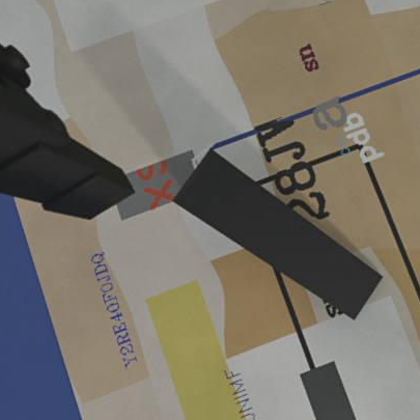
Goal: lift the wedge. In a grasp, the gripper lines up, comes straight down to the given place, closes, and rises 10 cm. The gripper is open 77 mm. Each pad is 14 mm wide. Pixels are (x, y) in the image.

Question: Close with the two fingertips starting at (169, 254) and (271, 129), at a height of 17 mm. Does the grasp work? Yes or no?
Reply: Yes
